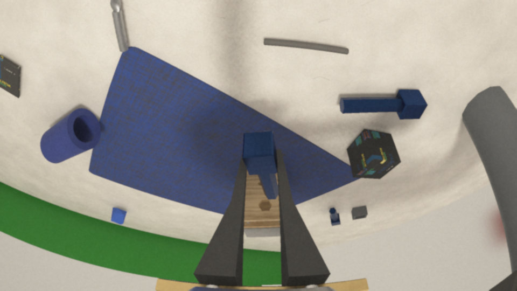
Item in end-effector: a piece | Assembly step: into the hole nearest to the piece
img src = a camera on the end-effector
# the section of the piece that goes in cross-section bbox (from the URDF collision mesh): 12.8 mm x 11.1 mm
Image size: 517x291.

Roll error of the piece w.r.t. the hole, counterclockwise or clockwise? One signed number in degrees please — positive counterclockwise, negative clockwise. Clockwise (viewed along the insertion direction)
-1.3
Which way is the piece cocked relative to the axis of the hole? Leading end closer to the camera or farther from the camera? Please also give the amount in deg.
0.6 degrees closer
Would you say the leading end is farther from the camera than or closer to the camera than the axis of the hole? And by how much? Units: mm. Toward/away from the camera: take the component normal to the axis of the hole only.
2.9 mm closer
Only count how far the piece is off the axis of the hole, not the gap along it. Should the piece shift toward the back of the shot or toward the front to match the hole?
Toward the back
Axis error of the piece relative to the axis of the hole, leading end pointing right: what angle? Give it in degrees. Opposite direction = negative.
5.9
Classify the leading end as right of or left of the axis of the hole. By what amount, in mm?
6.5 mm right
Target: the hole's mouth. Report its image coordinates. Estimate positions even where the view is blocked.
(265,205)
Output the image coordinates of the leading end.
(271,193)
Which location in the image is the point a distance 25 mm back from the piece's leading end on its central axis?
(268,180)
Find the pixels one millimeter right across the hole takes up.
1.0
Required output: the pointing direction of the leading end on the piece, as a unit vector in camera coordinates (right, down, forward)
[0.15, 0.56, 0.82]
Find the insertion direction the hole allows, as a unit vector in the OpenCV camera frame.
[0.04, 0.56, 0.83]
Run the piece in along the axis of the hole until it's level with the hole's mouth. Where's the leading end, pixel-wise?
(272,207)
